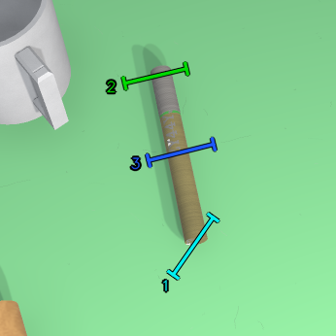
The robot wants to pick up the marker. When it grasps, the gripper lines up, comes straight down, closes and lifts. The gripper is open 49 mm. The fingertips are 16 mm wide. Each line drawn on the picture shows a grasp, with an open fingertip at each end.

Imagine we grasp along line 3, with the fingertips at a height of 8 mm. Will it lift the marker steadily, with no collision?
Yes
